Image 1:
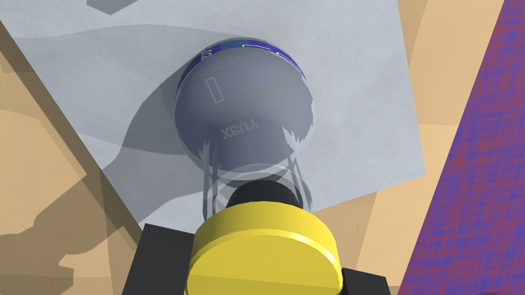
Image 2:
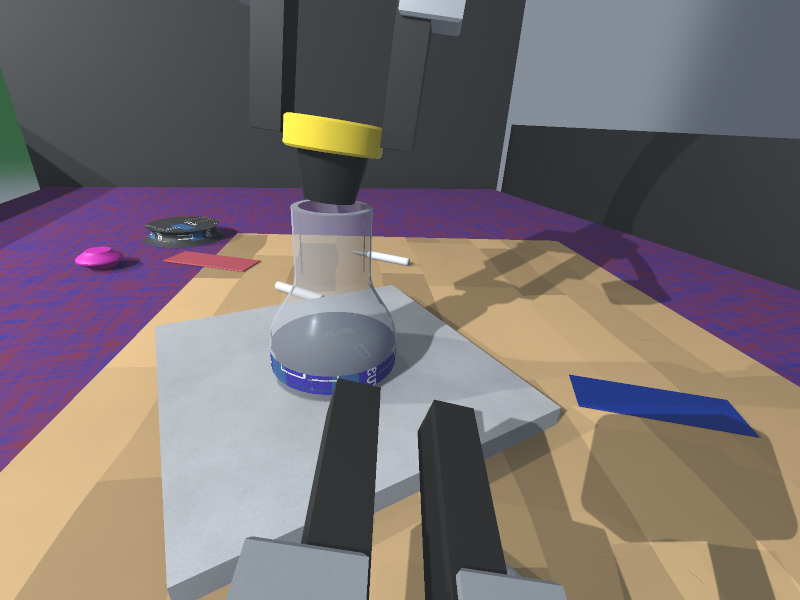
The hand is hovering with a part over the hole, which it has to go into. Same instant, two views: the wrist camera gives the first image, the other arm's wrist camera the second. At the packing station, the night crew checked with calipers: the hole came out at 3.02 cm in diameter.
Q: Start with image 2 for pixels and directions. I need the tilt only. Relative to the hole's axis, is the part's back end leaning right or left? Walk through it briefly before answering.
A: Leading end at (329, 199)
30 mm back along its center line: (335, 126)
If it were straight, that would be at (328, 125)
The difference has a component of 7.2 px right
At about 2.48 px/mm, that's 7.2 / 2.48 = 2.9 mm
Its back end leans asin(2.9 / 30) = 6° that way, so its leading end points left
Final answer: Right
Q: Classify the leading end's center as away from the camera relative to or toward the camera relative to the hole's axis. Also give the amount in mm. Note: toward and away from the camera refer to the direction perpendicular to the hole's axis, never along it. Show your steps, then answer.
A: Image 2: leading end at (329, 199), hole at (332, 206)
Image 1: leading end at (263, 207), hole at (258, 210)
Let g be the gap along the axis, d the offset away from image 2's camera, and s the offset to the right in image 2
s ≈ -1.1 mm
In image 2 it looks 2.6 mm out along the axis: 0.98 g + 0.2 d = 2.6
In image 1 it looks -0.6 mm out along the axis: 0.64 g + 0.76 d - 0.11 s = -0.6
Solving: g = 3.4 mm, d = -3.8 mm
Final answer: Toward, 3.8 mm
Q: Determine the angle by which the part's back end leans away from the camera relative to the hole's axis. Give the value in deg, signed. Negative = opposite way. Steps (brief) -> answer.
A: If it were straight, the part would be seen about 79° from end-on
It's seen about 81° from end-on
Its back end leans 81 - 79 = 2° away from the camera, so its leading end points toward the camera
Final answer: 2
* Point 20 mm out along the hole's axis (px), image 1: (264, 253)
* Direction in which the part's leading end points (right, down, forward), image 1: [0.00, -0.54, 0.84]
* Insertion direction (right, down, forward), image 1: [-0.10, -0.51, 0.85]
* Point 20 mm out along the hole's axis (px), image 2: (331, 159)
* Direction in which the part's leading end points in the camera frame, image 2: [-0.15, 0.92, 0.37]
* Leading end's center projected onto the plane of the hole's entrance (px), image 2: (329, 207)
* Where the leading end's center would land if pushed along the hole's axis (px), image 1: (262, 201)
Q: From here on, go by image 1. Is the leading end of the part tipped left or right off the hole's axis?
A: Right
